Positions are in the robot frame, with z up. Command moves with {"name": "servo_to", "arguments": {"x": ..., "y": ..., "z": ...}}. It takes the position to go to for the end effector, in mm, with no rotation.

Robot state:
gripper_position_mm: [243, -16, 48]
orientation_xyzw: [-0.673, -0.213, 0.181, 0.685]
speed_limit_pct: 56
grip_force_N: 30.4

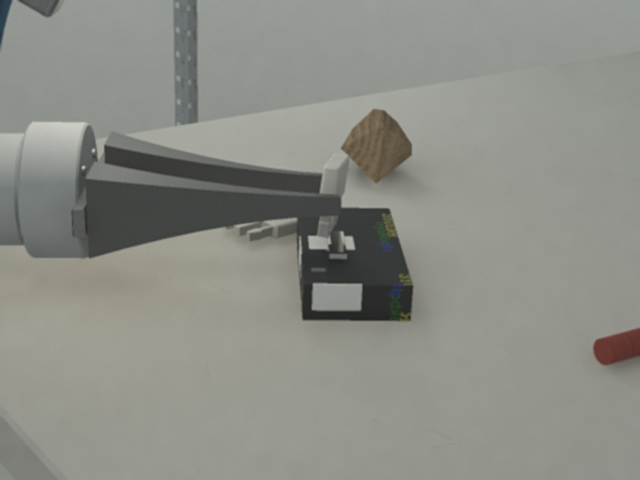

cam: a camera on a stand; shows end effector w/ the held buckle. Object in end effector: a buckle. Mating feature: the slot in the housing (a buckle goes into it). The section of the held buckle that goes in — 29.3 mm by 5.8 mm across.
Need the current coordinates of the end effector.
[243, -16, 48]
